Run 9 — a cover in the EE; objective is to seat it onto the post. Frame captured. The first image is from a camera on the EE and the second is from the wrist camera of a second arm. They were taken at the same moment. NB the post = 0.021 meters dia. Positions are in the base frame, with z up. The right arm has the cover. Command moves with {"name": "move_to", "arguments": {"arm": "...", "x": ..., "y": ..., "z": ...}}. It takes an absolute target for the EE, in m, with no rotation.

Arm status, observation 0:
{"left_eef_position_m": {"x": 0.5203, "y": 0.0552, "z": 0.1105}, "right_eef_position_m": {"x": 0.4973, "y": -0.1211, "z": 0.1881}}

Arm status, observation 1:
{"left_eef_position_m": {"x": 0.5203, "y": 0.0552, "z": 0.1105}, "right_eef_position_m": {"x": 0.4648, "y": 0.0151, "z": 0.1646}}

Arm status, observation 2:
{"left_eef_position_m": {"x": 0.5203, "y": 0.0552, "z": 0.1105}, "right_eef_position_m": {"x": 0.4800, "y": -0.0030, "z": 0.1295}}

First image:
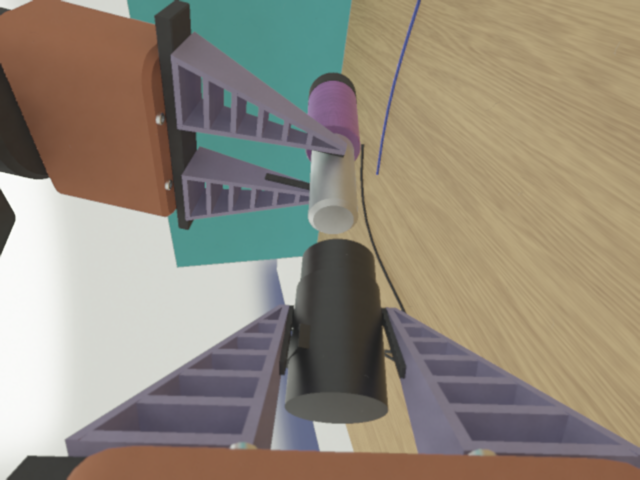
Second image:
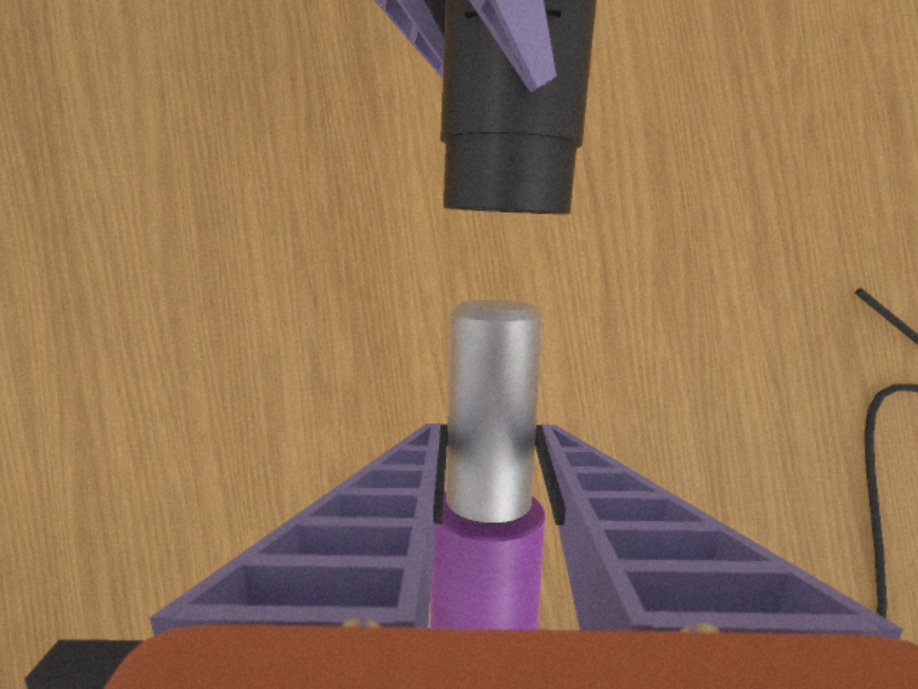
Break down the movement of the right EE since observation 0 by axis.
{"x": -0.0173, "y": 0.1181, "z": -0.0586}

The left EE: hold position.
{"name": "move_to", "arguments": {"arm": "left", "x": 0.5203, "y": 0.0552, "z": 0.1105}}
